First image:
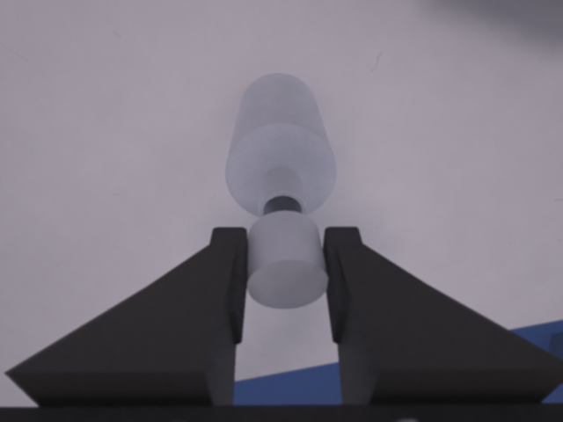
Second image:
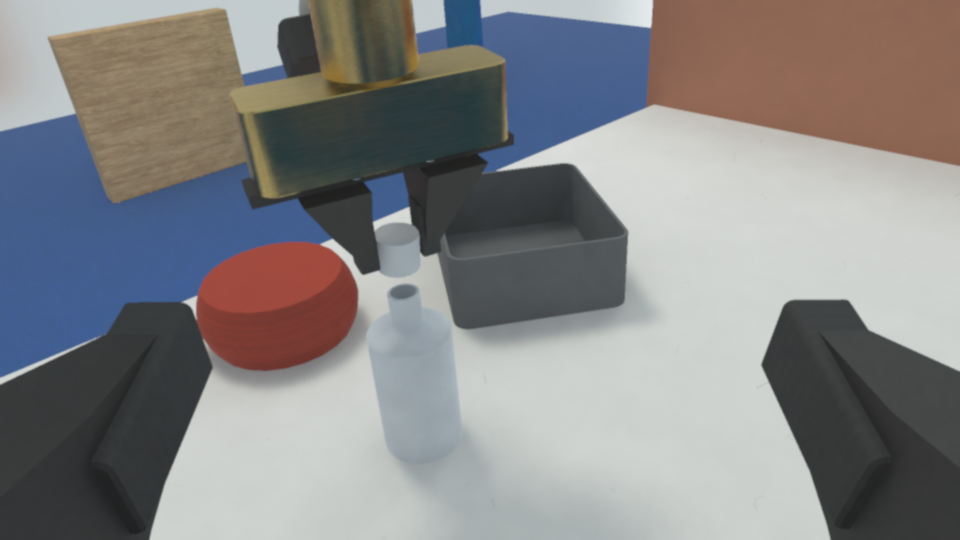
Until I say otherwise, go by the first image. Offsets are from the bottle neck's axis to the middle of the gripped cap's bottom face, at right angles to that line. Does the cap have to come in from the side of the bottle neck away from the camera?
No
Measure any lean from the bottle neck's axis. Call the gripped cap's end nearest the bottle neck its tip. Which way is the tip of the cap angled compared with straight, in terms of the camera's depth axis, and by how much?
Toward the camera, 6°
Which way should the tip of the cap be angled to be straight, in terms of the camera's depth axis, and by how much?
Away from the camera, 6°
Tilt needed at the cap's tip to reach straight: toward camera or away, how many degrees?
Away, 6°
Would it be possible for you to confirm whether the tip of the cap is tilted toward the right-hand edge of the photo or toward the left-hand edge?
It is tilted toward the left-hand edge.
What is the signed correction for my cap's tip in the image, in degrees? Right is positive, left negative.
2°
